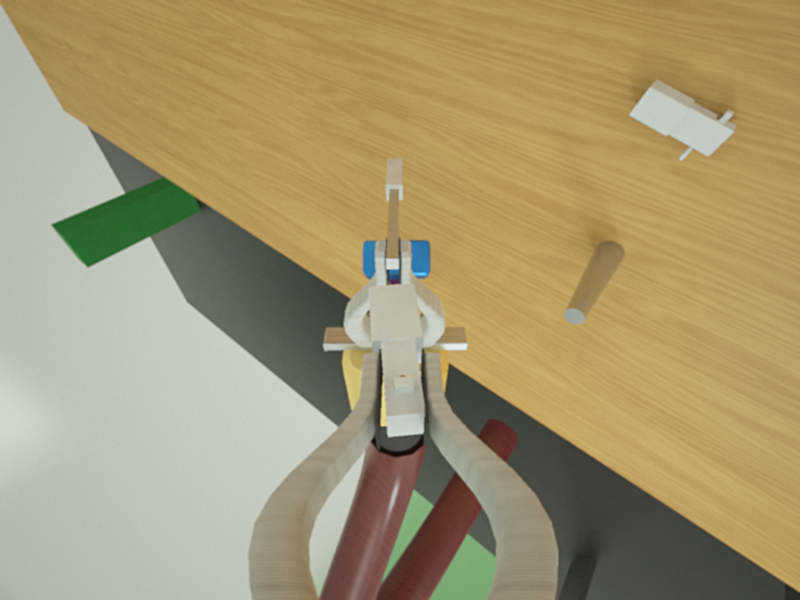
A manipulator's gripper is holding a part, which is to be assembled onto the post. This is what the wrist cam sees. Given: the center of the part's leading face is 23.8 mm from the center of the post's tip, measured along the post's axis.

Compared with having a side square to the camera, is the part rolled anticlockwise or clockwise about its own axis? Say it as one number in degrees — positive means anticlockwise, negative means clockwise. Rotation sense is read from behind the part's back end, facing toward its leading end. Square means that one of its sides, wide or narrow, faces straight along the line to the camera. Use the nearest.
-3.2

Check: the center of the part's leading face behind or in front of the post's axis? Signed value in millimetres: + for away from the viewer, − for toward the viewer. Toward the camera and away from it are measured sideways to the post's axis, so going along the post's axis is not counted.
-0.3

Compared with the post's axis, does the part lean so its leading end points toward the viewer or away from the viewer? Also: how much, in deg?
8.2 deg toward

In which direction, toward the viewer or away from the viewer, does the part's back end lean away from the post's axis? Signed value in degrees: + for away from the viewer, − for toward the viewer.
8.2

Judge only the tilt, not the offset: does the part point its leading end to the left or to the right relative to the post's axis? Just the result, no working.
left

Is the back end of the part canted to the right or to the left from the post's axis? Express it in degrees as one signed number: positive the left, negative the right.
-5.8

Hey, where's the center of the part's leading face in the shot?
(391,299)

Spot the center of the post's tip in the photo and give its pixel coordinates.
(392,263)

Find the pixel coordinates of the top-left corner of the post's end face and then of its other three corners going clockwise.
(386,258), (398,258), (398,268), (386,268)

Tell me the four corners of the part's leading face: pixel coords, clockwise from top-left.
(368,286), (414,282), (413,311), (371,314)

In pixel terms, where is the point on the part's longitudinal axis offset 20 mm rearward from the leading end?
(396,342)

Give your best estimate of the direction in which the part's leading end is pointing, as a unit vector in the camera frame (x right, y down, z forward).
[-0.10, -0.76, 0.64]

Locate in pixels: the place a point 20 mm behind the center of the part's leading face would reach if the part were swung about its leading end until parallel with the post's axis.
(391,337)

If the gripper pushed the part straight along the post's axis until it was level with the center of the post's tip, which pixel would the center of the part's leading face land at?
(392,263)
